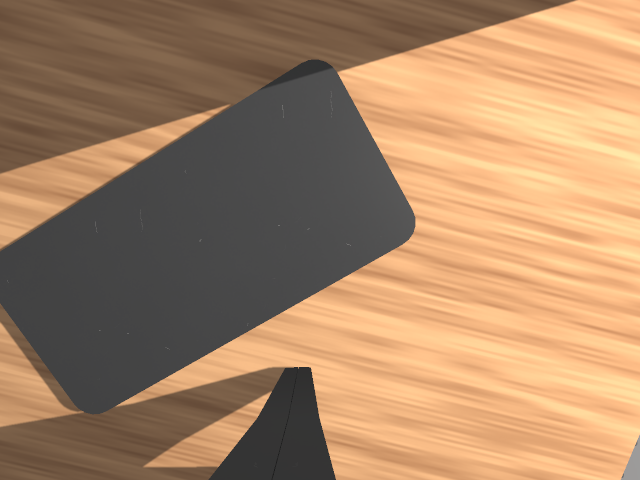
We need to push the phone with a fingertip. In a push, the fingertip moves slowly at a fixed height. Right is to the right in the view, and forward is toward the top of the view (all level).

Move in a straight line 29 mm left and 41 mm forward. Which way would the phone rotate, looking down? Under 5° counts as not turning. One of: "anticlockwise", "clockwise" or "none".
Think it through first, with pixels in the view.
The push goes from (298, 371) to (213, 260).
In the view, it goes mostly up.
The center of mass is at (200, 248).
The push's line passes through the center of mass.
Pushing up, through the center of mass, slides it with almost no turn.
Answer: none
